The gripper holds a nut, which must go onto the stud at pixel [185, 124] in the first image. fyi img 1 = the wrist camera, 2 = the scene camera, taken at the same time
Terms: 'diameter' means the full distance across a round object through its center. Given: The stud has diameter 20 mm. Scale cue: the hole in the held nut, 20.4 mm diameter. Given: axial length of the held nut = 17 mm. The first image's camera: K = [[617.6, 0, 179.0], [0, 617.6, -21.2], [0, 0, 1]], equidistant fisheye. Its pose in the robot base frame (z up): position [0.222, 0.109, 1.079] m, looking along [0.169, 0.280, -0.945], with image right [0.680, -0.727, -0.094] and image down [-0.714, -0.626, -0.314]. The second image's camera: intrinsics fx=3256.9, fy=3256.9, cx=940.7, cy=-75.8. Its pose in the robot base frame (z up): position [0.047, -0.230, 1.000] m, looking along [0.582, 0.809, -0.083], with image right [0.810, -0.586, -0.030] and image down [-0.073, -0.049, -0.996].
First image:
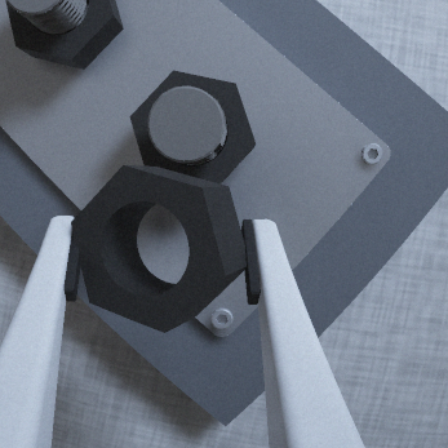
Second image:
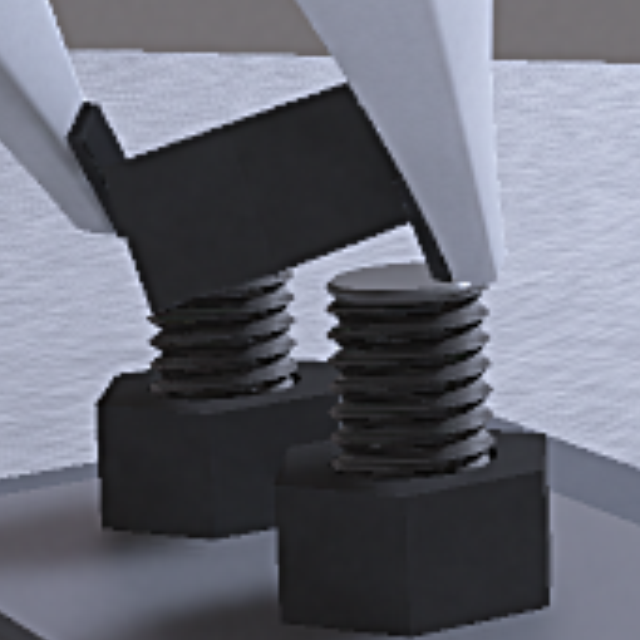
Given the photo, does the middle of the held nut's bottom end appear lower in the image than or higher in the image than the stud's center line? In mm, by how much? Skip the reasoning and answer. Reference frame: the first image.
Lower, 28.5 mm
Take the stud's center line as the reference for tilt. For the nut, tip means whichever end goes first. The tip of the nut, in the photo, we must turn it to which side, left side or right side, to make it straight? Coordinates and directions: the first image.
left
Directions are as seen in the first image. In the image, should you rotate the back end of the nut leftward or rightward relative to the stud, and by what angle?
Rightward, 18°
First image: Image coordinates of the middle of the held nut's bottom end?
(176, 241)
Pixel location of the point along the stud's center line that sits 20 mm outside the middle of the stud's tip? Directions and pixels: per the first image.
(177, 116)
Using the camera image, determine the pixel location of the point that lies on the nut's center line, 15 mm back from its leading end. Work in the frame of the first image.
(147, 248)
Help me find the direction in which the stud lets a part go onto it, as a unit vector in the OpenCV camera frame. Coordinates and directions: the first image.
[0.09, 0.31, 0.94]
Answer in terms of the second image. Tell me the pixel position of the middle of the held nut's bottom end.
(301, 256)
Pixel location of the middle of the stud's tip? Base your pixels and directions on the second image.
(405, 276)
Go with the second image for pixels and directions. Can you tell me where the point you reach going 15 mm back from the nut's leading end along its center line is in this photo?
(257, 132)
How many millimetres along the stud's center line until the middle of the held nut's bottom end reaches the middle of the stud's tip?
7.8 mm
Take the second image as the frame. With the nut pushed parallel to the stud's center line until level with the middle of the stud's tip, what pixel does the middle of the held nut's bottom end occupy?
(304, 324)
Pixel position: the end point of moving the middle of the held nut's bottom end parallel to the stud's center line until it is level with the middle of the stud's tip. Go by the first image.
(179, 238)
